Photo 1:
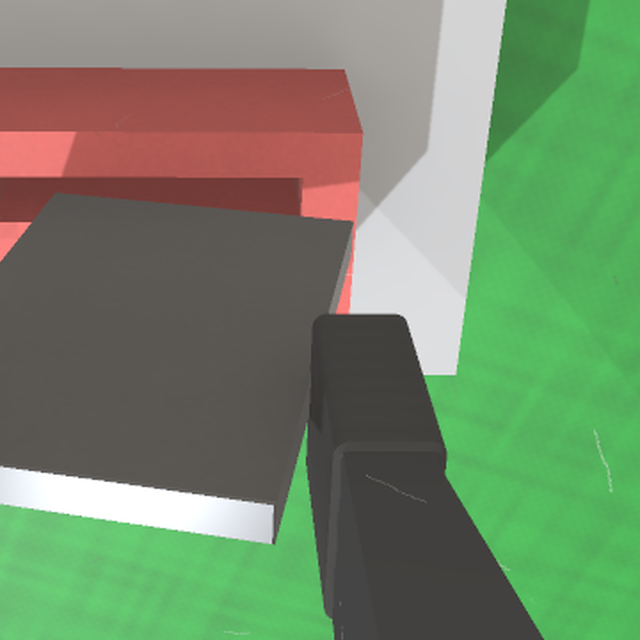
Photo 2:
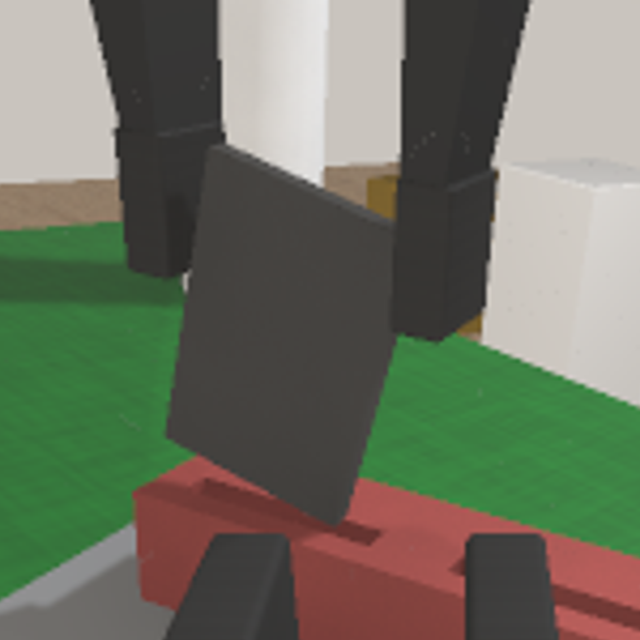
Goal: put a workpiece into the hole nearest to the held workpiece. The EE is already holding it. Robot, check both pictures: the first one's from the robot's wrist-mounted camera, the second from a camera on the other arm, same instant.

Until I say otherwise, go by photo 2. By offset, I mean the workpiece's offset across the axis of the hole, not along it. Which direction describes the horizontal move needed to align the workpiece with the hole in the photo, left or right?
Right

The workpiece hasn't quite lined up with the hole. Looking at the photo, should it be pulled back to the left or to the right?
It should be pulled back to the right.

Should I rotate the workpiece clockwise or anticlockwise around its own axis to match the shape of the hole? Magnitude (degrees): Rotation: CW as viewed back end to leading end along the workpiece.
0°

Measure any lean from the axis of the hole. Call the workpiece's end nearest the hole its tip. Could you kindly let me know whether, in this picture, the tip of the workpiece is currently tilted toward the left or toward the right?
The tip is tilted toward the left.

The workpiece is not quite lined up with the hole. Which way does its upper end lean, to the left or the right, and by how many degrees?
To the right, 10°

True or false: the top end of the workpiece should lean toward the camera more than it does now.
False

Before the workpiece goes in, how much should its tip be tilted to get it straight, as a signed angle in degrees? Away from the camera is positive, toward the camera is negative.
-7°

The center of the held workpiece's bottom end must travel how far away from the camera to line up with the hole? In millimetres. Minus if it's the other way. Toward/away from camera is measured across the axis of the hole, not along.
-4
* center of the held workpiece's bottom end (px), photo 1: (201, 222)
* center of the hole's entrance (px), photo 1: (146, 200)
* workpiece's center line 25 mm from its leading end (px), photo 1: (144, 332)
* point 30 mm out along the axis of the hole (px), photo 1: (132, 333)
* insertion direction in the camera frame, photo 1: [0.00, -0.52, 0.85]
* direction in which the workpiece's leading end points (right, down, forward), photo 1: [0.22, -0.51, 0.83]
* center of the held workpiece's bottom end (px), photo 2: (254, 478)
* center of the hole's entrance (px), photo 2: (283, 510)
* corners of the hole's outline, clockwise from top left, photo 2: (184, 489), (205, 477), (385, 532), (368, 546)
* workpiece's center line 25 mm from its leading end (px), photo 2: (282, 348)
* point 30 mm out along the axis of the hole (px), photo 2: (284, 340)
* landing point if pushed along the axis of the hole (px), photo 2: (254, 498)
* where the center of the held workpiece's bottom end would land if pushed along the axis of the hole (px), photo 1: (201, 208)
